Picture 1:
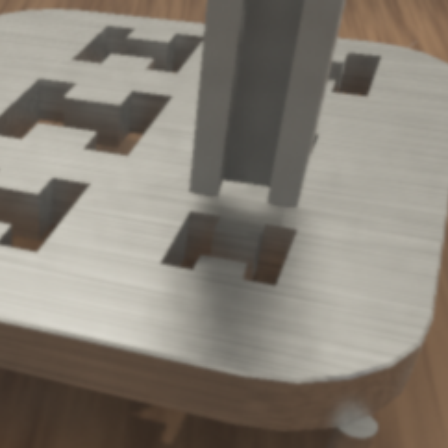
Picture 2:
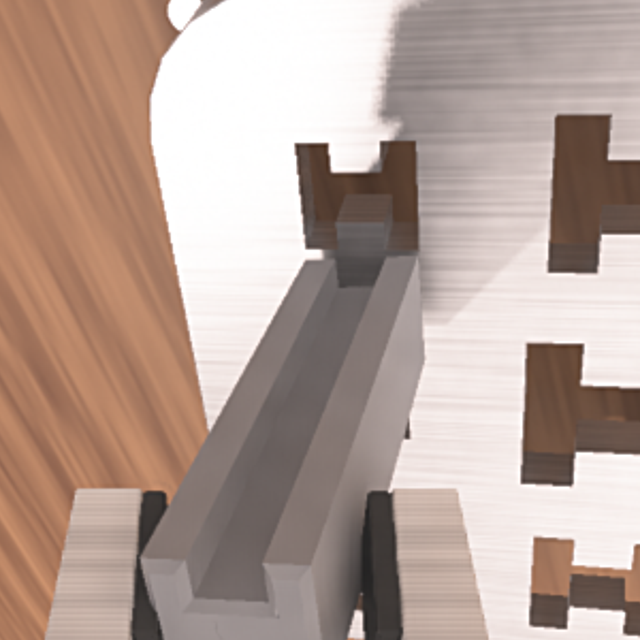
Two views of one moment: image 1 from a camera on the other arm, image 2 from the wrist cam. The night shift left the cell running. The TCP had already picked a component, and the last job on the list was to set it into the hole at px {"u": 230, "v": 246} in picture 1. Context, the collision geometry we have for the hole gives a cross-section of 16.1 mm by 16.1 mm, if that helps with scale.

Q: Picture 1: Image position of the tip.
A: [251, 173]

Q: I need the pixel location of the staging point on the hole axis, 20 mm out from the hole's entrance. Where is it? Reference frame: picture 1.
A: [254, 99]

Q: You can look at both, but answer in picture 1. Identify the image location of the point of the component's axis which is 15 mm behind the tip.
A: [267, 74]

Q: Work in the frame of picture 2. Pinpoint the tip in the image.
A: [367, 307]

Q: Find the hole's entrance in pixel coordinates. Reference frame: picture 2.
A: [357, 197]

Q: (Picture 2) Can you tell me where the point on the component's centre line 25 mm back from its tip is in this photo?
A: [331, 394]

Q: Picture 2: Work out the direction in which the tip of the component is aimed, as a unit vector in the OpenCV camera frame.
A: [0.24, -0.53, 0.81]

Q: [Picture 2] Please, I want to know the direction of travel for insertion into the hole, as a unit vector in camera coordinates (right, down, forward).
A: [0.22, -0.65, 0.72]

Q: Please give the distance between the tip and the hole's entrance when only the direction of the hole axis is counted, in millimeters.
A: 4 mm

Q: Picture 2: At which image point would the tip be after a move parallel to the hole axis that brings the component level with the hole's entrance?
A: [371, 292]

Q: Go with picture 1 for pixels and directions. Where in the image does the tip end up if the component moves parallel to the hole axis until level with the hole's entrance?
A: [247, 198]

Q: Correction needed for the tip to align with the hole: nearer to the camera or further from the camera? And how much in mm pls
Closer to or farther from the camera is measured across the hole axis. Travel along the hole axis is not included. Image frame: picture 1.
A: Nearer, 15 mm

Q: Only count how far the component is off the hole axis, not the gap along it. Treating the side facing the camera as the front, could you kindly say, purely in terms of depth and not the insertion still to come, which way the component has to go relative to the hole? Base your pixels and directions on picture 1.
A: Toward the front

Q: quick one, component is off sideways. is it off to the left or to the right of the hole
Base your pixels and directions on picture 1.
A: to the right

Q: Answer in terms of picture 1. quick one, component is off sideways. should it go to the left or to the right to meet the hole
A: to the left

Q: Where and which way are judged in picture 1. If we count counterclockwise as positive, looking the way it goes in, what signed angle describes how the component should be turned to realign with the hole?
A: -3°

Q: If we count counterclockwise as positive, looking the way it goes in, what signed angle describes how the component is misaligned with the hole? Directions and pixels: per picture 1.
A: 3°

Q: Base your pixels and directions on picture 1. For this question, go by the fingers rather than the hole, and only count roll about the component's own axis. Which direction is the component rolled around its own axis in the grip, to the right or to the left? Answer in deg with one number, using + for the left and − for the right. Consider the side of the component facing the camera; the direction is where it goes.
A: -8

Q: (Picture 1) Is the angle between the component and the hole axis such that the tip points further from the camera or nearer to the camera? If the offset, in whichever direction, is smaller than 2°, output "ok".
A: Further

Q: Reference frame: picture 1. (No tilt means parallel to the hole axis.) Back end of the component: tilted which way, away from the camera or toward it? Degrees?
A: Toward the camera, 9°

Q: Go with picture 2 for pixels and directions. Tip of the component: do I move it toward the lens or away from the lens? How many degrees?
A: Toward the lens, 8°

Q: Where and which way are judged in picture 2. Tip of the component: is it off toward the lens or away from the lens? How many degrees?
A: Away from the lens, 8°

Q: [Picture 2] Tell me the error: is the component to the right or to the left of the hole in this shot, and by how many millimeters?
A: To the right, 6 millimeters

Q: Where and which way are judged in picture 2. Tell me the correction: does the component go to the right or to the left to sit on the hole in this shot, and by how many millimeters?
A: To the left, 6 millimeters
